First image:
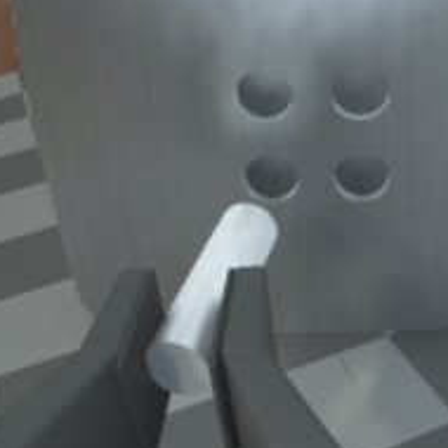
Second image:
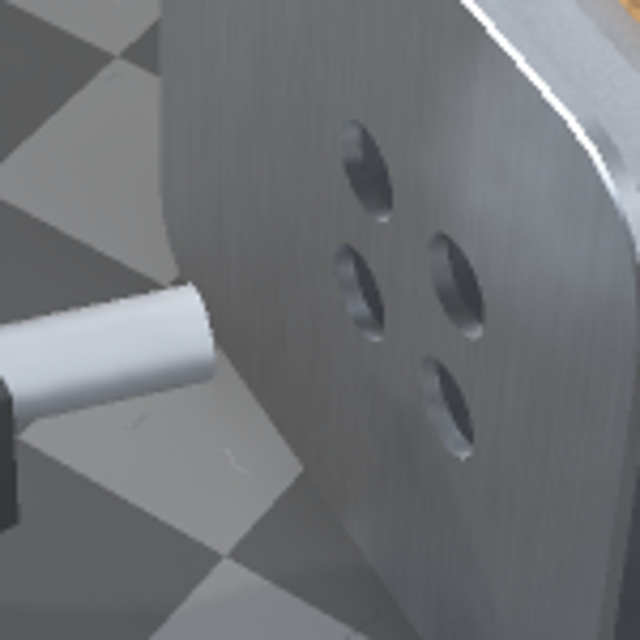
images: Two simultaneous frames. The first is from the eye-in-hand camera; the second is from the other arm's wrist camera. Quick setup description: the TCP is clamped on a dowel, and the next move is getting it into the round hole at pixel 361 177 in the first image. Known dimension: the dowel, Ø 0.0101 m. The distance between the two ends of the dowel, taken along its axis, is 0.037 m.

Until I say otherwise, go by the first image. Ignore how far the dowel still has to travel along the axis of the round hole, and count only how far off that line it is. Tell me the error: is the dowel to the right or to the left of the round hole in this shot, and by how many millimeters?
To the left, 19.7 millimeters

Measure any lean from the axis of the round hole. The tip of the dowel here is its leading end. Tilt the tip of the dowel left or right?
Left
